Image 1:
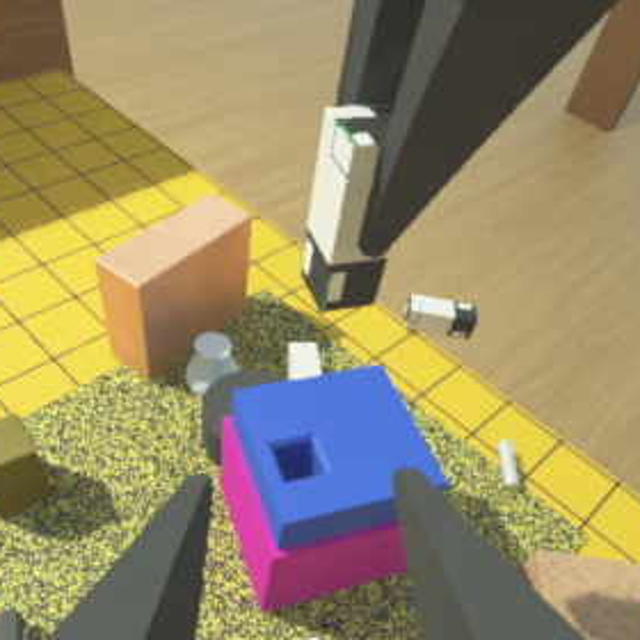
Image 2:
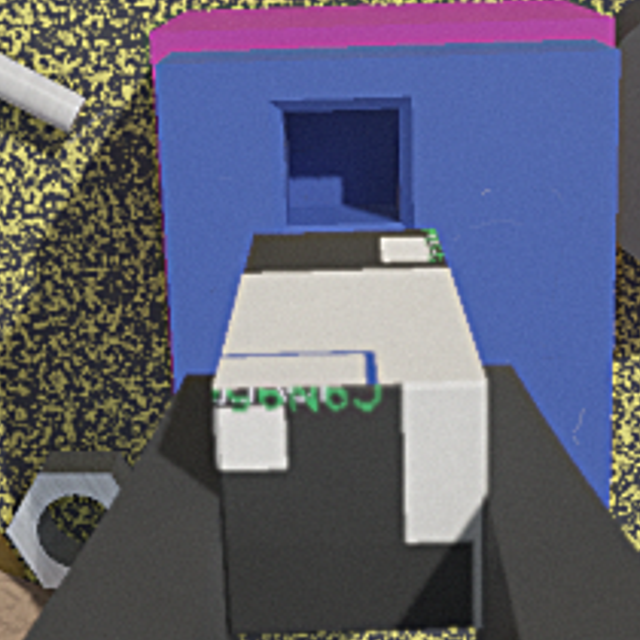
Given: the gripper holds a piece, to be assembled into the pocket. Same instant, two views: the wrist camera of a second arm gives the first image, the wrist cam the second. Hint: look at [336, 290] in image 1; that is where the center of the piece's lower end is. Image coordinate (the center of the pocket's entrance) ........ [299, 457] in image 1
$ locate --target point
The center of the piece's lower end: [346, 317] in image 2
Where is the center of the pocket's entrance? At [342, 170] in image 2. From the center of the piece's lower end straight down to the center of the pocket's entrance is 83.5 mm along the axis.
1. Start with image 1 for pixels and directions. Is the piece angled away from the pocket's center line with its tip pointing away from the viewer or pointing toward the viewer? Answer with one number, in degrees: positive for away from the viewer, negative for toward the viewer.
0
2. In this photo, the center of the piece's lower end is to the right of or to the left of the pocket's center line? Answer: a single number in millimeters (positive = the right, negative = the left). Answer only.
0.0
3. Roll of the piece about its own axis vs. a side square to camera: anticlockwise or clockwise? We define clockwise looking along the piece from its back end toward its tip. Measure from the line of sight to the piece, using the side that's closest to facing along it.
anticlockwise
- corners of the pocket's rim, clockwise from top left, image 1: [272, 445], [312, 437], [327, 470], [286, 479]
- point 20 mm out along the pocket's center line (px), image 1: [306, 427]
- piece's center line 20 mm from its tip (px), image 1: [350, 228]
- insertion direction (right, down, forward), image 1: [-0.12, 0.57, 0.81]
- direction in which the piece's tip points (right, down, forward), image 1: [-0.12, 0.57, 0.81]
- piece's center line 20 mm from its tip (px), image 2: [349, 383]
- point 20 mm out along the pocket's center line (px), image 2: [342, 194]
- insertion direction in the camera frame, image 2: [0.00, -0.27, 0.96]
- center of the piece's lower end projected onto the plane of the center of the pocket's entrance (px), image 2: [342, 169]
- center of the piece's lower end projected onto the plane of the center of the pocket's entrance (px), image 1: [299, 457]
